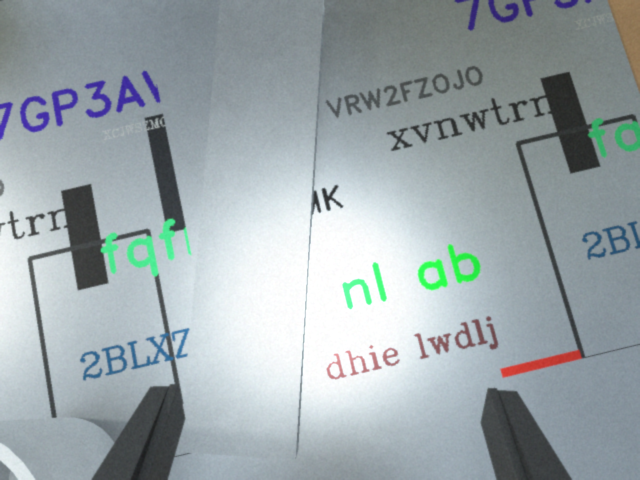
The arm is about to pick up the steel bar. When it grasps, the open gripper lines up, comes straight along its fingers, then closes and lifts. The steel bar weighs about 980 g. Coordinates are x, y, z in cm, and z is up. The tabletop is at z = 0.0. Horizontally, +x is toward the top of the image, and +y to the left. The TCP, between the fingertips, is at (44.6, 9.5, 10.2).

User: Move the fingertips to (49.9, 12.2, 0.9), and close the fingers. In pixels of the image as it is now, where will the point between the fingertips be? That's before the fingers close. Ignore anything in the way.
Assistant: (264, 233)

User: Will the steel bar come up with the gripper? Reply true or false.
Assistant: true

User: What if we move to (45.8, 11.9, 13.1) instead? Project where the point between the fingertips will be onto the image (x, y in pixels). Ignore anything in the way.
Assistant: (193, 350)

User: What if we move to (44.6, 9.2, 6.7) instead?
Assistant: (345, 385)

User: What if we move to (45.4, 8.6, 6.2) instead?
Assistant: (366, 356)

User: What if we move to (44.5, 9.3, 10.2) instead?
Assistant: (343, 407)
